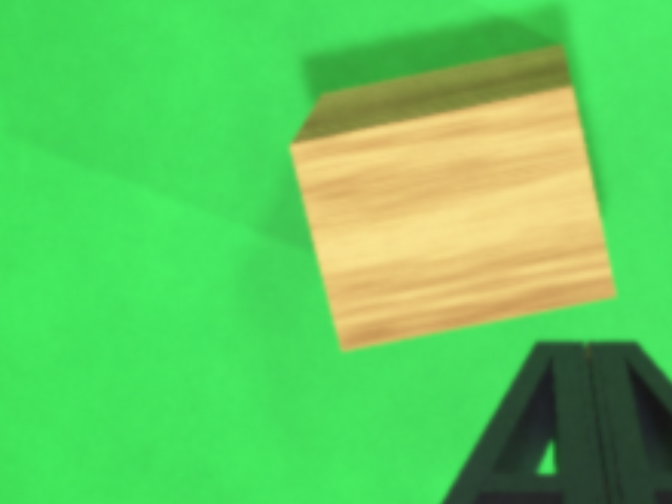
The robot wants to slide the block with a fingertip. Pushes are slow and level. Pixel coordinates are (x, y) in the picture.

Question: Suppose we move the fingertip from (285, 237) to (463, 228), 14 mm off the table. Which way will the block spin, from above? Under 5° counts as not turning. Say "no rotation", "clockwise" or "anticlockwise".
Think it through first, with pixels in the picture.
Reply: In the picture, it goes mostly right.
The center of mass is at (459, 188). Projected to the push's height, it's at (460, 175).
The push's line passes below the center of mass.
Pushing right, below the center of mass, turns it counterclockwise.
Answer: anticlockwise
